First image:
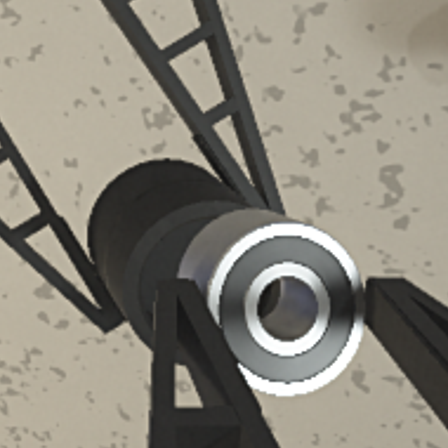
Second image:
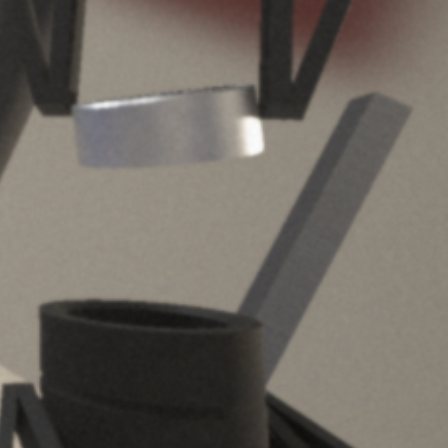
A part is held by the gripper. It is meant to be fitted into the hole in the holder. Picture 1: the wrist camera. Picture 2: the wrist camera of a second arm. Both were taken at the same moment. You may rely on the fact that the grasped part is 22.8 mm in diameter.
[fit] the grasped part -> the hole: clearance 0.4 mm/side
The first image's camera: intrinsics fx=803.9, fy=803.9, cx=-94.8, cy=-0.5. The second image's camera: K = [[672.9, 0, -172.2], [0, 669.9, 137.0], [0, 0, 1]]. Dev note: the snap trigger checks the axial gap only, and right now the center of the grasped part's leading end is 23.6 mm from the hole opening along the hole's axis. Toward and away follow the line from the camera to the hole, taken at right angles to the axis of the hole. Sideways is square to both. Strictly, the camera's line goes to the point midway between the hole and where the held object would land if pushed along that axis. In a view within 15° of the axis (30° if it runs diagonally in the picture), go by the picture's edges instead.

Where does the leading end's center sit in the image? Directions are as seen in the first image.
(252, 289)
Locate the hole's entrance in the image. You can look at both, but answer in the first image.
(209, 285)
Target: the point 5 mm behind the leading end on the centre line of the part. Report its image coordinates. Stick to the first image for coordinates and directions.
(272, 300)
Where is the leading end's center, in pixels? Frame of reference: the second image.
(165, 155)
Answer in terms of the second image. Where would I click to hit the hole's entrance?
(143, 313)
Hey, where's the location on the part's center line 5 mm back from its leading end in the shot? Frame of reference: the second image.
(161, 120)
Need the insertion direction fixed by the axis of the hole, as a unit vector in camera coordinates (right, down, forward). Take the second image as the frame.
[-0.02, 1.00, -0.10]
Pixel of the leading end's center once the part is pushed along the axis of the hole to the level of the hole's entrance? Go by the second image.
(171, 328)
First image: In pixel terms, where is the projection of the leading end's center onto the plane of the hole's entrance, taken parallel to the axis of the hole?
(186, 222)
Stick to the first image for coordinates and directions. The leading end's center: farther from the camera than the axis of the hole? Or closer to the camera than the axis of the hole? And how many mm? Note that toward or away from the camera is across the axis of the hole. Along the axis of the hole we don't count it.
Closer, 11.7 mm
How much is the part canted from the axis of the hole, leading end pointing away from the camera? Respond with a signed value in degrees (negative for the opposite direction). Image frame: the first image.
5
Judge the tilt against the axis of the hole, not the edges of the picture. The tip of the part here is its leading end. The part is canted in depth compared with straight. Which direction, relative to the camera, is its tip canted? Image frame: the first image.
Away from the camera
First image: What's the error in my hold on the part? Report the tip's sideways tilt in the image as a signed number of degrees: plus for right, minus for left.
-10°
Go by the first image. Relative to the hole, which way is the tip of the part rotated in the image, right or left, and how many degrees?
Left, 10 degrees
